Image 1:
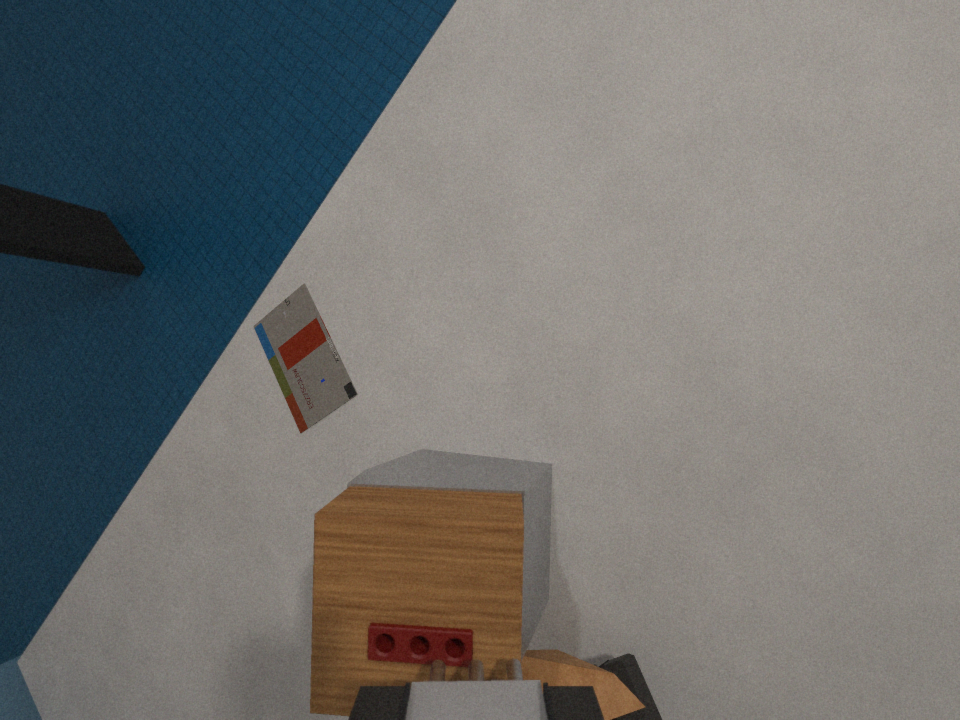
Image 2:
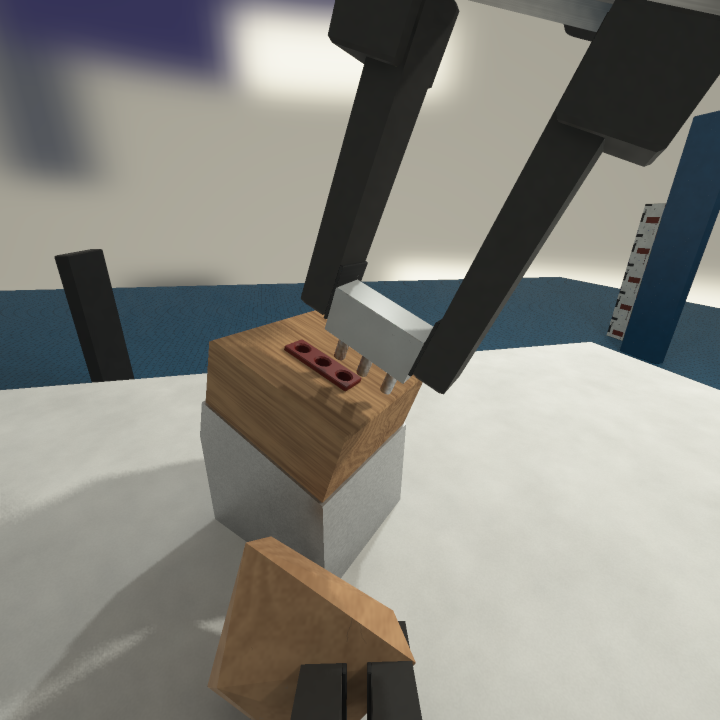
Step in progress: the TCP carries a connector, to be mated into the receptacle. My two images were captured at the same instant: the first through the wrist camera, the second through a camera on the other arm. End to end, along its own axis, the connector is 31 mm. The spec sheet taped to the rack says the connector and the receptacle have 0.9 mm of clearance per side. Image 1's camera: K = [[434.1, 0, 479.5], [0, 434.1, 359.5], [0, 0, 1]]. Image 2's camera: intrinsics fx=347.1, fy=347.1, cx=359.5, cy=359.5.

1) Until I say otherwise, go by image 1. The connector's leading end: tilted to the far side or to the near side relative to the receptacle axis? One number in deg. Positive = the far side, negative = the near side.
-5
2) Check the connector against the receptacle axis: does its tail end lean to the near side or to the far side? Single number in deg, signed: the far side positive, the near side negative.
+5
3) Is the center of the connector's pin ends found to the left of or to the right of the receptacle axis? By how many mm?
right, 19.4 mm
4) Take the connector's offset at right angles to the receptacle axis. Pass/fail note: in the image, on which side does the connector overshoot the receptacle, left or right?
Right
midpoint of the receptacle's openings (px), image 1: (419, 647)
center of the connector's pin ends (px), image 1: (476, 665)
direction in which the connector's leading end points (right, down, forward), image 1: [-0.01, -0.10, 0.99]
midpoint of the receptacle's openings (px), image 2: (322, 361)
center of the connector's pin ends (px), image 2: (361, 372)
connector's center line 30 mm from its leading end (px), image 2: (386, 311)
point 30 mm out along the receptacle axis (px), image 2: (339, 298)
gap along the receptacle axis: 6.4 mm
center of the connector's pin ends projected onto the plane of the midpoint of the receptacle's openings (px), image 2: (357, 385)
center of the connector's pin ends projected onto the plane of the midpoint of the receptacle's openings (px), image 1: (477, 652)
